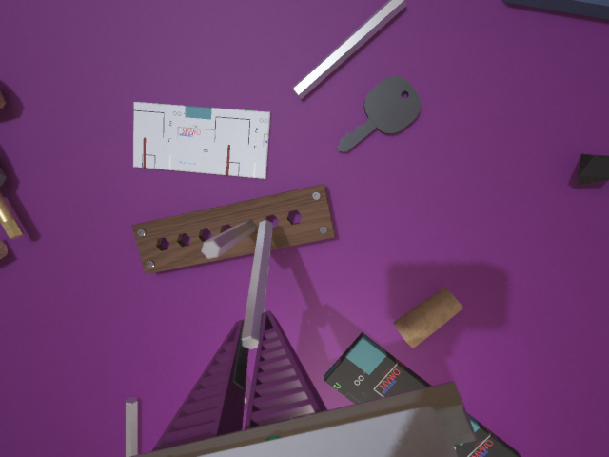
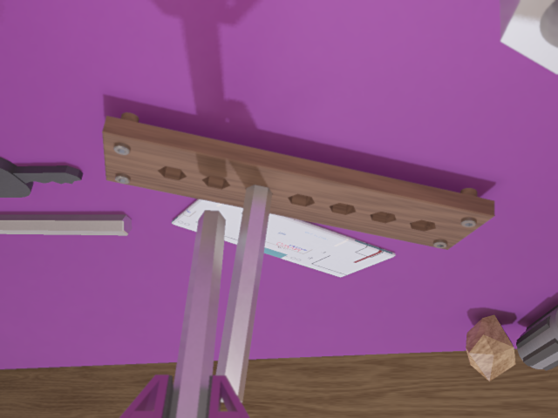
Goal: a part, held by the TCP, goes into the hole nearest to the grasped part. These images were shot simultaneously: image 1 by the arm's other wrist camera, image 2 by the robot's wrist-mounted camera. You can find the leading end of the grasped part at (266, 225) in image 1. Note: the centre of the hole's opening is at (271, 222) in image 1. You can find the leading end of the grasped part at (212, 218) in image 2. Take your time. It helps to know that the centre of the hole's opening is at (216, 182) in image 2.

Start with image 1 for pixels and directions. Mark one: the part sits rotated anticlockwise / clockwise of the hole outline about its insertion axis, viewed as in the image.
anticlockwise

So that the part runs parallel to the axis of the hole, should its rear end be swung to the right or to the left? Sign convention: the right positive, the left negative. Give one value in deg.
-5

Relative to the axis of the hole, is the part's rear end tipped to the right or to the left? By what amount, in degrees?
Right, 5°

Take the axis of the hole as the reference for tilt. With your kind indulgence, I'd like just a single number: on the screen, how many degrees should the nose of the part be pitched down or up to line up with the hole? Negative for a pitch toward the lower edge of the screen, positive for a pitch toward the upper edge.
-29°

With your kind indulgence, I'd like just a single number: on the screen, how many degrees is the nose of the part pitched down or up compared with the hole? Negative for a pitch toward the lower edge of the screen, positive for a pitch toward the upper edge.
+29°

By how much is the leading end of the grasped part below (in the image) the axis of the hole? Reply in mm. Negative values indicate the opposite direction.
0

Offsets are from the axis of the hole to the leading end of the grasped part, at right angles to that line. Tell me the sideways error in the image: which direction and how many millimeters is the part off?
Left, 1 mm

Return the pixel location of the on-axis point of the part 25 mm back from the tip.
(262, 257)

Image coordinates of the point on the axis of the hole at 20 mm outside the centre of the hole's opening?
(264, 227)

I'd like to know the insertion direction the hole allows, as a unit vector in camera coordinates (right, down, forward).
[0.09, -0.15, 0.98]

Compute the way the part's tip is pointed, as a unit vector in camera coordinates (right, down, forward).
[-0.01, -0.61, 0.79]

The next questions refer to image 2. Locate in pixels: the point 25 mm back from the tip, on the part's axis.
(205, 277)

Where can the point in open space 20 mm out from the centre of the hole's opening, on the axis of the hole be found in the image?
(204, 244)

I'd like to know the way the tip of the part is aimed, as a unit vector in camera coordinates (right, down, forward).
[-0.01, -0.61, 0.79]

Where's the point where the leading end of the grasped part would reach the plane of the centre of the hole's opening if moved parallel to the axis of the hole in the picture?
(218, 183)

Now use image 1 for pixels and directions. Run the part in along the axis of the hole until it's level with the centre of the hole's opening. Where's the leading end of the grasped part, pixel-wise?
(270, 222)

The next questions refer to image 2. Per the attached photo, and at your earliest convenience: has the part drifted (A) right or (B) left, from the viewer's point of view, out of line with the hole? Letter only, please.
A

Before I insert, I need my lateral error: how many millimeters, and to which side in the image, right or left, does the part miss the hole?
1 mm, right
